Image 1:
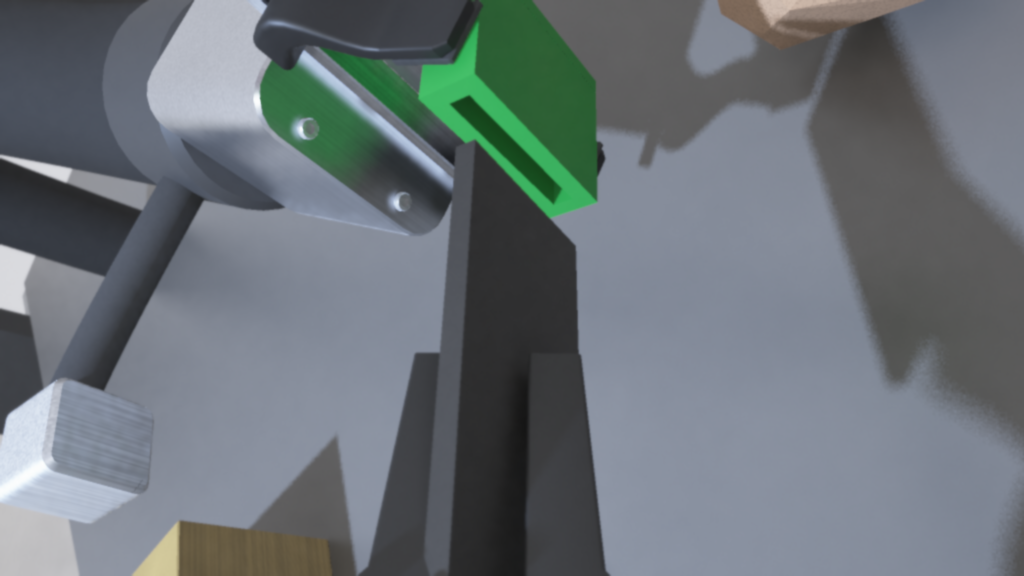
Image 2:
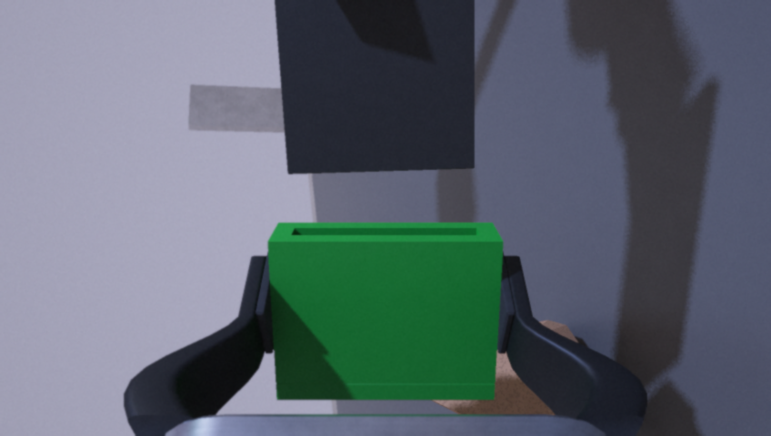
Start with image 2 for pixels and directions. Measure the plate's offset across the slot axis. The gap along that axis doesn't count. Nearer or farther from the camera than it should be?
farther
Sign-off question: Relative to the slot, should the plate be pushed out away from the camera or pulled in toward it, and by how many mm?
In toward the camera, 2.5 mm
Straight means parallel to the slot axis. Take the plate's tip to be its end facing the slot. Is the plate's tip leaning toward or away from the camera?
It's leaning toward the camera.
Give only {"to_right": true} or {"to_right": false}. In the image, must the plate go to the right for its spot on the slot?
{"to_right": true}
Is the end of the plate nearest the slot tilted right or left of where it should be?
right
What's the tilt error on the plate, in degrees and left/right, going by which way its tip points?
2° right
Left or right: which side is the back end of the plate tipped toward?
Left
